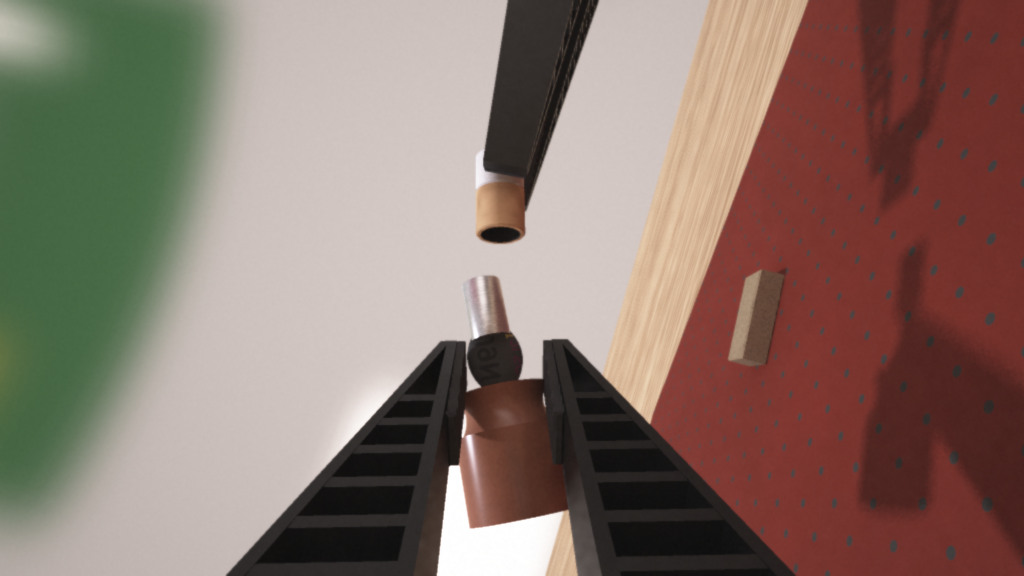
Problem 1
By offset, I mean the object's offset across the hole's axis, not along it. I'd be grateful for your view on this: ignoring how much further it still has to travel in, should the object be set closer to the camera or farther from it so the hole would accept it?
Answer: farther

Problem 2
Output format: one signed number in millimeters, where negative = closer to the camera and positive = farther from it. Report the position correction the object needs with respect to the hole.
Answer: 8.8

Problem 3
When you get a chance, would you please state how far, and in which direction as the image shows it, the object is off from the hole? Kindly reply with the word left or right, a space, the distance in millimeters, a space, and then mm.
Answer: left 5.2 mm

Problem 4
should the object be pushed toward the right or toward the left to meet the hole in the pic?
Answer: toward the right

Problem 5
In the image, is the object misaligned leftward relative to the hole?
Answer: Yes

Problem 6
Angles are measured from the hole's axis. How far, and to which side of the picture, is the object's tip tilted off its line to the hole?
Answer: 10° to the left

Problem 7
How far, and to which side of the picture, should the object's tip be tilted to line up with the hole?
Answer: 10° to the right

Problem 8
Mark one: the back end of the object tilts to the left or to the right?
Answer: right
